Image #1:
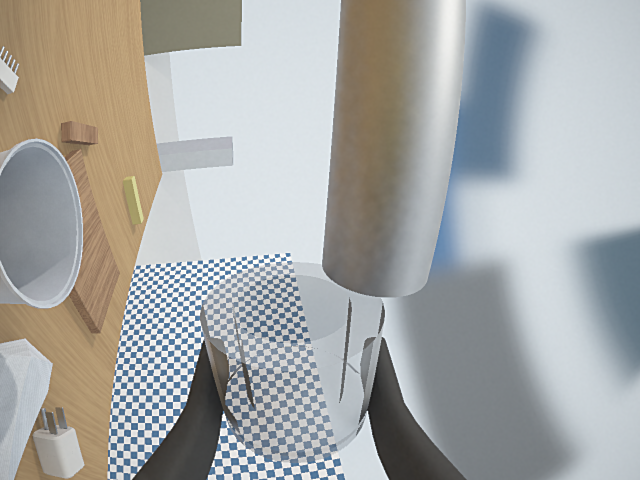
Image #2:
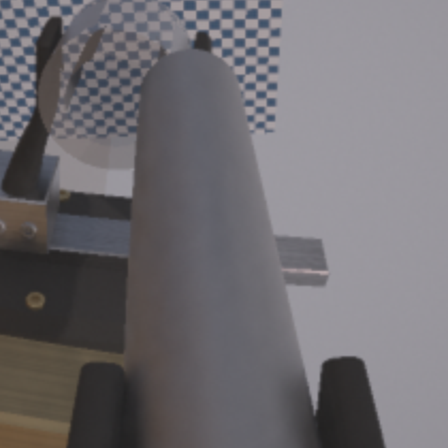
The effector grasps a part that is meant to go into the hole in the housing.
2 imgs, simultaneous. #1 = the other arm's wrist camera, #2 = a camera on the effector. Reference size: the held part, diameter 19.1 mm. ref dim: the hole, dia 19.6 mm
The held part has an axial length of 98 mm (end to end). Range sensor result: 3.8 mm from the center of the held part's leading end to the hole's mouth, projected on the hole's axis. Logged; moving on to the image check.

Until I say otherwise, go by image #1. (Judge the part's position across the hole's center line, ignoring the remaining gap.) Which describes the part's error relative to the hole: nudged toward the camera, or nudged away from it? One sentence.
It's nudged away from the camera.
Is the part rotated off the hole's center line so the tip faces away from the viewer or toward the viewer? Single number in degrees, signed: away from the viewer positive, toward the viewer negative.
0.7
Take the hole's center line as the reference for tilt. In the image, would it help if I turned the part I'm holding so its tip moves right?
Yes
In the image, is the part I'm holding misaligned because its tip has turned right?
No
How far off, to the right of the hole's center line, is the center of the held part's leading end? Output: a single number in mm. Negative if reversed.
13.9
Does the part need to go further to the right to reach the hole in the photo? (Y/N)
N
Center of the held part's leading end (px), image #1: [375, 267]
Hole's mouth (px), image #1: [292, 303]
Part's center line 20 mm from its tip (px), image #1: [391, 154]
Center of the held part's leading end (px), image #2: [190, 96]
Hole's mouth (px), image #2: [113, 102]
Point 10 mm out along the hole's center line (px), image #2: [106, 125]
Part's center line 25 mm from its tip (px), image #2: [195, 165]
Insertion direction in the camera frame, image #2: [-0.07, -0.48, 0.88]
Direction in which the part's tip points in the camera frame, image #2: [-0.12, -0.50, 0.86]
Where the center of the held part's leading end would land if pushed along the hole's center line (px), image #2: [190, 88]
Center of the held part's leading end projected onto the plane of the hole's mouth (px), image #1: [373, 285]
